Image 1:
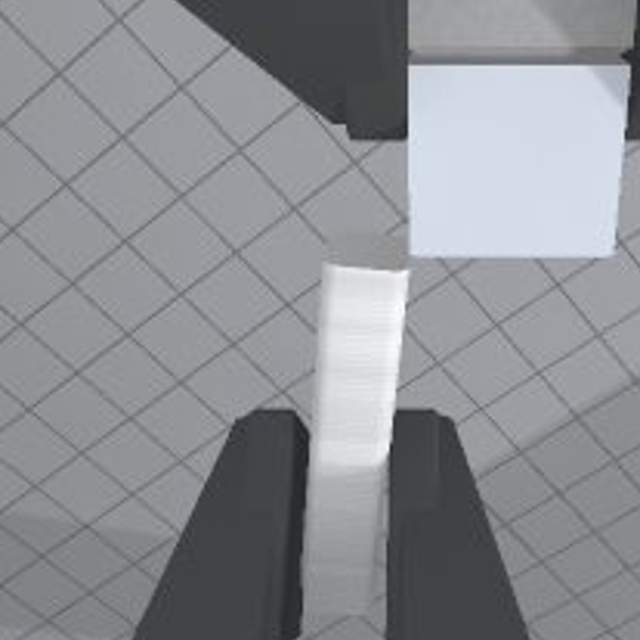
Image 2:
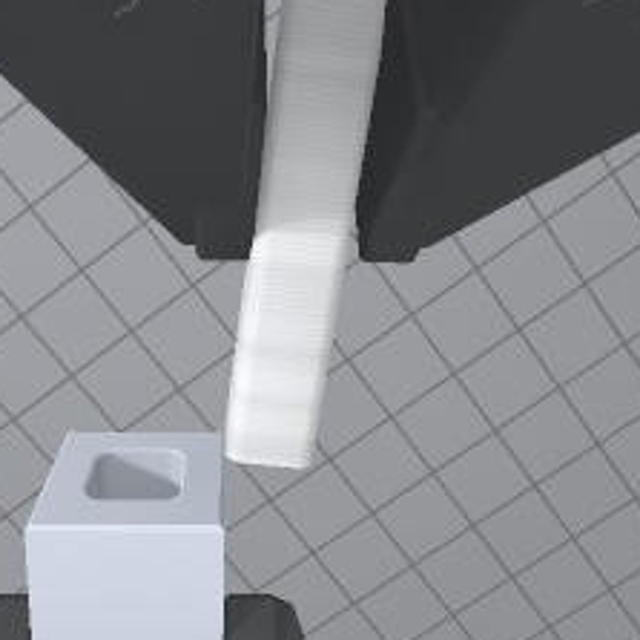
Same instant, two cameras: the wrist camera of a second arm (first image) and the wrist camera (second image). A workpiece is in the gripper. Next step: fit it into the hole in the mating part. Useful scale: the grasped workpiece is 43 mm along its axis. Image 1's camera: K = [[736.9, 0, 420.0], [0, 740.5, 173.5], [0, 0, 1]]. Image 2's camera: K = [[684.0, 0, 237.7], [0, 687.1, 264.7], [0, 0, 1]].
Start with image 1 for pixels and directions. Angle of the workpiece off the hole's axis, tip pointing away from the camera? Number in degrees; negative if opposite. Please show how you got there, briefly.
Tip at [368, 250]
30 mm back along its center line: [346, 494]
If it were straight, that would be at [374, 494]
The difference has a component of 2.2 px towards the camera
At about 6.66 px/mm, that's 2.2 / 6.66 = 0.3 mm
Its back end leans asin(0.3 / 30) = 1° that way, so its tip points away from the camera
Answer: 1
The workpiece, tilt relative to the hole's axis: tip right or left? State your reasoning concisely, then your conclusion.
Tip at [368, 250]
30 mm back along its center line: [346, 494]
If it were straight, that would be at [374, 494]
The difference has a component of 28.2 px left
At about 8.9 px/mm, that's 28.2 / 8.9 = 3.2 mm
Its back end leans asin(3.2 / 30) = 6° that way, so its tip points right
Answer: Right
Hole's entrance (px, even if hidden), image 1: [500, 219]
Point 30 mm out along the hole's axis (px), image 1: [490, 471]
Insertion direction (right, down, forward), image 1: [0.00, -0.94, -0.33]
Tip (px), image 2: [266, 442]
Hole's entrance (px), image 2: [136, 472]
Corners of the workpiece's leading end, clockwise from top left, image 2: [225, 418], [303, 426], [313, 469], [225, 460]
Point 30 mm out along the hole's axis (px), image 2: [130, 170]
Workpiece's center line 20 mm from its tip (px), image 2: [295, 247]
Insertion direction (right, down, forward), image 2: [-0.02, 0.97, 0.25]
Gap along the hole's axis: 3.3 mm
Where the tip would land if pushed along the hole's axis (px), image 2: [265, 472]
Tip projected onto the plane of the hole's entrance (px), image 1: [367, 219]
